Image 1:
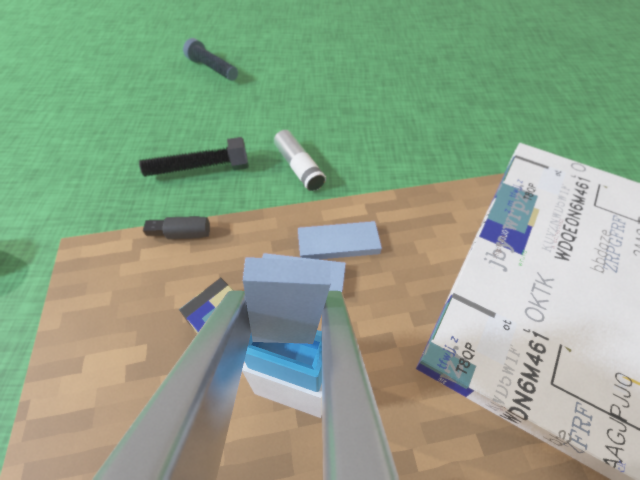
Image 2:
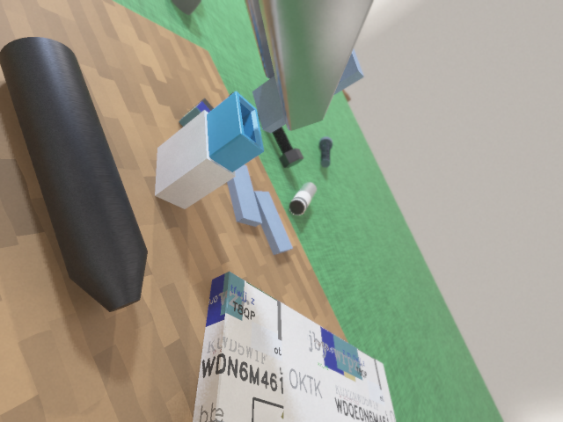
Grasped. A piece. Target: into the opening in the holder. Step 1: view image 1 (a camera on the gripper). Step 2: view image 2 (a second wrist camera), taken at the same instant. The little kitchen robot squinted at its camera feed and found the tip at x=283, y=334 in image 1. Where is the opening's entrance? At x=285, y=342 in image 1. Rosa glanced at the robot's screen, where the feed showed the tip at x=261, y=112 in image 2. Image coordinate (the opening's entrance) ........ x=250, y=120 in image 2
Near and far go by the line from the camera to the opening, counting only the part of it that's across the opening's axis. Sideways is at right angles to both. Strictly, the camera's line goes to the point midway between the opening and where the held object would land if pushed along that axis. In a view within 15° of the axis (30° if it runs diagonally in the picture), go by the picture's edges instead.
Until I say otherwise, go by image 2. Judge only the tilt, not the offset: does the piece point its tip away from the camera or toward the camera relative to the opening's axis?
away
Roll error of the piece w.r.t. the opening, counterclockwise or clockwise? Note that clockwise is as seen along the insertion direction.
counterclockwise
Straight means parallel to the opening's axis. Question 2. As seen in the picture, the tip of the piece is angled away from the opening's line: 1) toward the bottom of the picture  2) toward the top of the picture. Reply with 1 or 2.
2
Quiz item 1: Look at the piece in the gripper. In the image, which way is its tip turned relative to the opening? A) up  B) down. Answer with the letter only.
A
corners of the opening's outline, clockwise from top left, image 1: x=260, y=321, x=320, y=340, x=311, y=364, x=250, y=343
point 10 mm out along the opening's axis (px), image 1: x=283, y=330
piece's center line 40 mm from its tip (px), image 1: x=287, y=282
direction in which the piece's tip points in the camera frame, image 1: [-0.10, 0.52, 0.85]
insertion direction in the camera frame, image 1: [0.00, 0.59, 0.81]
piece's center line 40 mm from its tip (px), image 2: x=339, y=61
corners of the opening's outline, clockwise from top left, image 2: x=241, y=99, x=253, y=110, x=258, y=142, x=246, y=132
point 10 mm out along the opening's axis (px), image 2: x=266, y=108
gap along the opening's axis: 7 mm
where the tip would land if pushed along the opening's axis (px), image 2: x=250, y=120
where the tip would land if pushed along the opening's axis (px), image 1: x=285, y=341
